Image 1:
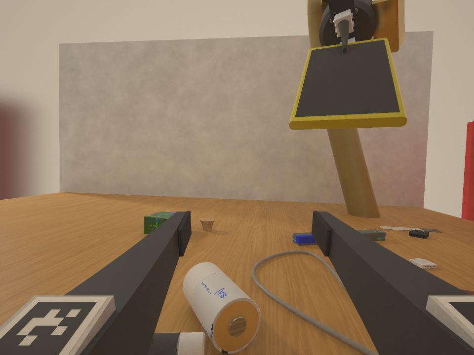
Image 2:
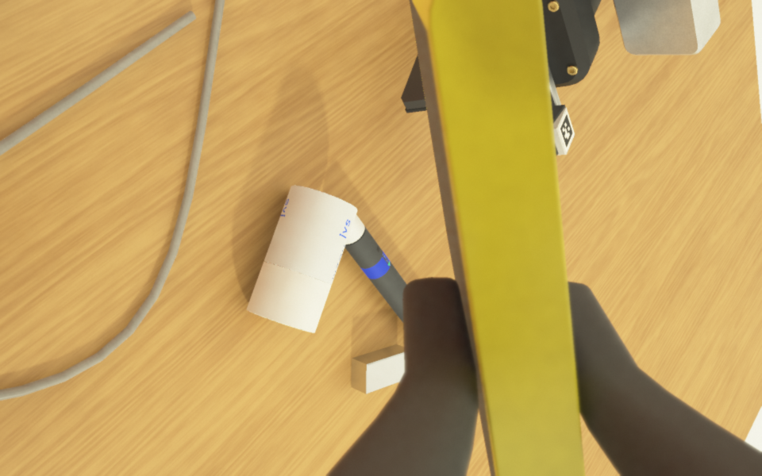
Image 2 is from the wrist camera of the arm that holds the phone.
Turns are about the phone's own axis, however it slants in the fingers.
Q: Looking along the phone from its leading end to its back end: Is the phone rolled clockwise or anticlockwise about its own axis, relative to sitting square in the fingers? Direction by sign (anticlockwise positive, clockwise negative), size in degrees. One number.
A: -11.6
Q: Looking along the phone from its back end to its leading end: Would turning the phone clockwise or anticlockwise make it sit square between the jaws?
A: Clockwise
